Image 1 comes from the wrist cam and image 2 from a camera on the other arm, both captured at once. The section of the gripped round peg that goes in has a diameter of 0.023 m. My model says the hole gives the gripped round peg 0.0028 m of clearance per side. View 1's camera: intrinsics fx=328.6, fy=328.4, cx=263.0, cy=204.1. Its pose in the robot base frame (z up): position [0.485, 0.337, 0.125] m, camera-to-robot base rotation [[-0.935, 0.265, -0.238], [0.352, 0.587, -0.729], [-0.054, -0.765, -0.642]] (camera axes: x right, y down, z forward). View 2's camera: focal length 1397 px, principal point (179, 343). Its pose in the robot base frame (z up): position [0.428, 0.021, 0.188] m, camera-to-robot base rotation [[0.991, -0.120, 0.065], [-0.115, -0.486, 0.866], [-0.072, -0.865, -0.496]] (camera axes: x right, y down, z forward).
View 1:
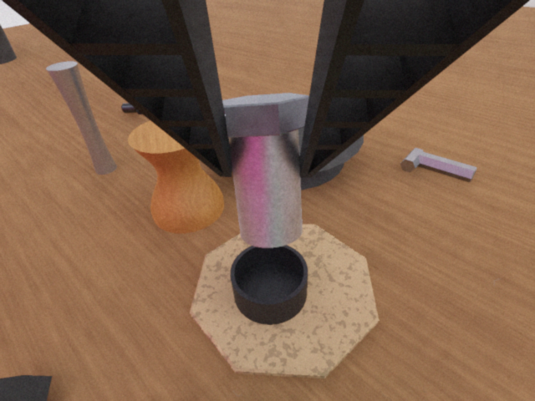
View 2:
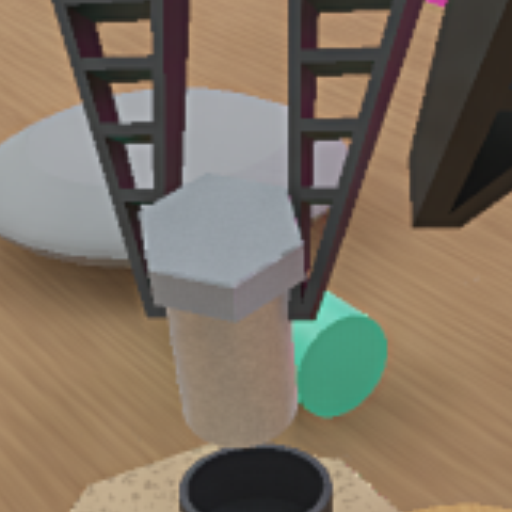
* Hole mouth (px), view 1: (268, 270)
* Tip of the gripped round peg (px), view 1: (271, 231)
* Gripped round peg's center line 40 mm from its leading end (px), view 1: (262, 122)
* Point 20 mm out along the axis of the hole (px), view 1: (266, 235)
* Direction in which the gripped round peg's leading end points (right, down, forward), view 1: [0.08, 0.92, 0.39]
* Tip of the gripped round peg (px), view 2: (240, 403)
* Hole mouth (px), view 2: (255, 486)
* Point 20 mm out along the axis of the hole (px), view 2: (250, 404)
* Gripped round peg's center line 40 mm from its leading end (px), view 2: (222, 257)
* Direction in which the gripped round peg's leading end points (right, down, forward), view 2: [0.11, 0.68, 0.72]
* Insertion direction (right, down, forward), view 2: [0.07, 0.87, 0.50]
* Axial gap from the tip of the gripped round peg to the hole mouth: 21 mm
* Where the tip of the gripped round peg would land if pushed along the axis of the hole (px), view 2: (245, 488)
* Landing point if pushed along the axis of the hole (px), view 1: (273, 267)

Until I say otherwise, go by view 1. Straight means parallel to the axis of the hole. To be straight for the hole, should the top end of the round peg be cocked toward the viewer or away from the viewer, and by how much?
Toward the viewer, 16.7°

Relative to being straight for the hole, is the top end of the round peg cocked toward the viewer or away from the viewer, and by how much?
Away from the viewer, 16.7°

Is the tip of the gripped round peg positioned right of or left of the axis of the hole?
Right

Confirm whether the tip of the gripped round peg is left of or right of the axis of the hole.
Right

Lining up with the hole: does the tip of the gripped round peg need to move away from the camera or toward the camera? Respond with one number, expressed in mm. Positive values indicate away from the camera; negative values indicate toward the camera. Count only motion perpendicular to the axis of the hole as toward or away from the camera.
-1

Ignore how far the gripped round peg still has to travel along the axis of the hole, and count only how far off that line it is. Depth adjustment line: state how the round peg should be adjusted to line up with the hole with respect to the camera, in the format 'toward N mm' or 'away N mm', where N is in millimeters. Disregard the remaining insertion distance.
toward 1 mm

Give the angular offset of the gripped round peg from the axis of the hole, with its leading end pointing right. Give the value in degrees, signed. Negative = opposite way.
+1.2

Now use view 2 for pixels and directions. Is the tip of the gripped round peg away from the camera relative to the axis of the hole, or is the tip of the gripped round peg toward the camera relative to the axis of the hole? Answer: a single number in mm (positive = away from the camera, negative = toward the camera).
-1

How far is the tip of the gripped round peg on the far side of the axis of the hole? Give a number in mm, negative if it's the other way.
-1

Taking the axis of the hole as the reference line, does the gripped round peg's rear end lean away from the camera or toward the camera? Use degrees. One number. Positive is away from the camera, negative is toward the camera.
-16.6
